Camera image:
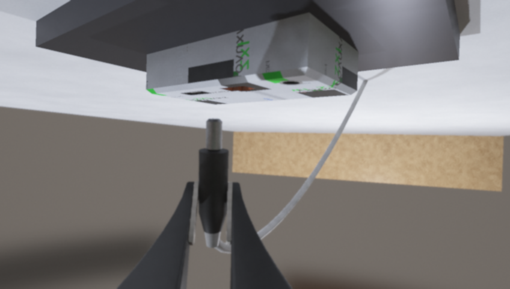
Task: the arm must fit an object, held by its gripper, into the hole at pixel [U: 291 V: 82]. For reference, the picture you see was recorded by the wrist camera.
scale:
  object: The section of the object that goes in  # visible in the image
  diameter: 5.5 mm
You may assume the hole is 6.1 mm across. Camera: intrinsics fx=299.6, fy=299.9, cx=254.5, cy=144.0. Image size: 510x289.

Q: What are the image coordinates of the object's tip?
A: (214, 118)

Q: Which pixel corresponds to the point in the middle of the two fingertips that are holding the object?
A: (213, 184)

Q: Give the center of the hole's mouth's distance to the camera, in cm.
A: 10.9 cm

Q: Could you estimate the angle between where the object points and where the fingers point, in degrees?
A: 47°

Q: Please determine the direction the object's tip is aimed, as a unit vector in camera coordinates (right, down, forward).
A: [0.04, -0.98, -0.18]

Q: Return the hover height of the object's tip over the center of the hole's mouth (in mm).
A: 13.9 mm

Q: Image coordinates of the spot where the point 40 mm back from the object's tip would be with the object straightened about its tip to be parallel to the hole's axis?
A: (210, 236)

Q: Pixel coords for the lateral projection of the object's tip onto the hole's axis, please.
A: (289, 122)

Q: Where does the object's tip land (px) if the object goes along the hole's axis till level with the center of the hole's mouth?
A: (215, 77)

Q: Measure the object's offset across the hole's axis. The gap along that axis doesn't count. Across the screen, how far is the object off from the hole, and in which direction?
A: 26.2 mm to the left

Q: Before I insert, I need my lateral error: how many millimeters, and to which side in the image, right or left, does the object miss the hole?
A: 26.2 mm, left

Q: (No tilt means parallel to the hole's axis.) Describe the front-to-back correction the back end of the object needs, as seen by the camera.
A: Leaning toward the camera

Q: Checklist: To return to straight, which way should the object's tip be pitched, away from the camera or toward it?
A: The tip should be pitched 10° away from the camera.

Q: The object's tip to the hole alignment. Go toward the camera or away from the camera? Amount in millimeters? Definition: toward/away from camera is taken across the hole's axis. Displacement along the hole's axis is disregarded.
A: Away, 4.4 mm

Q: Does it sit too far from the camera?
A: No.
